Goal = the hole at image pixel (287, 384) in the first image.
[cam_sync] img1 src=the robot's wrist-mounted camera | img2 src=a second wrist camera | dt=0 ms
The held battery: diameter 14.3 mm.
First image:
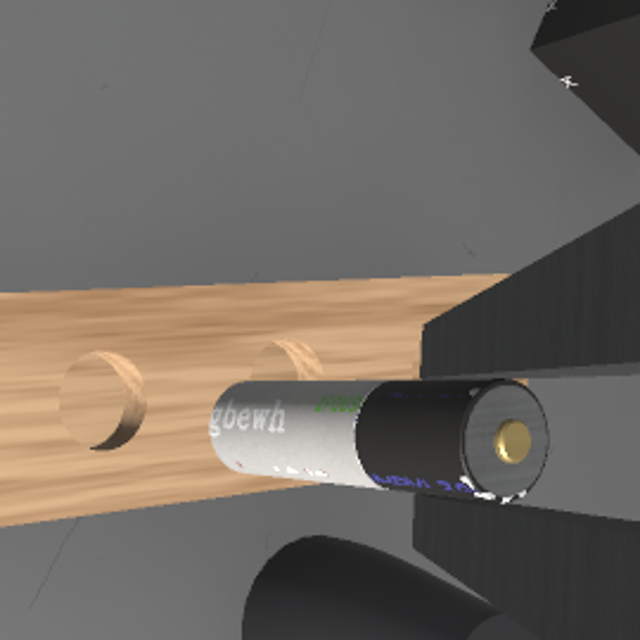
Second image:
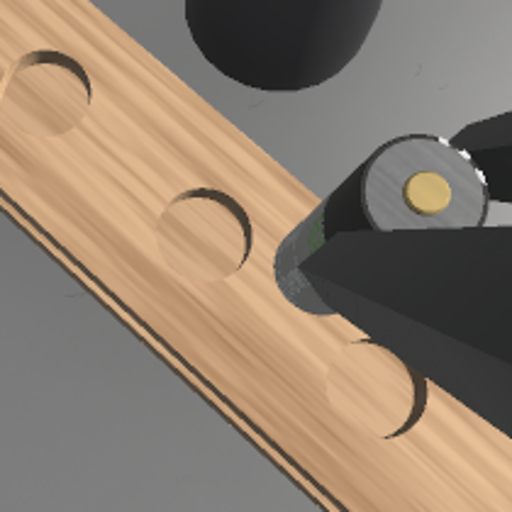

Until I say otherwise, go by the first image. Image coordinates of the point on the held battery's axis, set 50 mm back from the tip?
(507, 440)

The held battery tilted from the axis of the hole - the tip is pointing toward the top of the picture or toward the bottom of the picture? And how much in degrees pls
0.0°

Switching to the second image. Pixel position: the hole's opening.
(204, 234)

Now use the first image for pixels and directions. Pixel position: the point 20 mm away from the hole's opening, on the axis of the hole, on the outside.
(370, 384)

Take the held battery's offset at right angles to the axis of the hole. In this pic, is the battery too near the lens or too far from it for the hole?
Too near

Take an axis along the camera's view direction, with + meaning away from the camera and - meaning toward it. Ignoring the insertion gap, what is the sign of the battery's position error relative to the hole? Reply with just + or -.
-

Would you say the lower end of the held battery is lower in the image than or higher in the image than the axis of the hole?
lower

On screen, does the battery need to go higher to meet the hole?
Yes

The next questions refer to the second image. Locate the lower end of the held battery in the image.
(320, 269)

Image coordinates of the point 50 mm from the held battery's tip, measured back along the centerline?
(424, 194)

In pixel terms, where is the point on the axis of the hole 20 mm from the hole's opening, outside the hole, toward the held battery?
(222, 208)

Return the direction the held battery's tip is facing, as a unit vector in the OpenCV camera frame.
[0.06, 0.25, 0.97]

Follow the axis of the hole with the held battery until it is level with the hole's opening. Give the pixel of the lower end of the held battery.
(304, 280)

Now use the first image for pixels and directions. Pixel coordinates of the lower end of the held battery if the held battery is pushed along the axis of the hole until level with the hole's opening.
(207, 424)

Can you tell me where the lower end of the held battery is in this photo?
(246, 427)

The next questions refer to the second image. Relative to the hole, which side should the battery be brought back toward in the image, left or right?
Left

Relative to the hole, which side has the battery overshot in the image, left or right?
Right
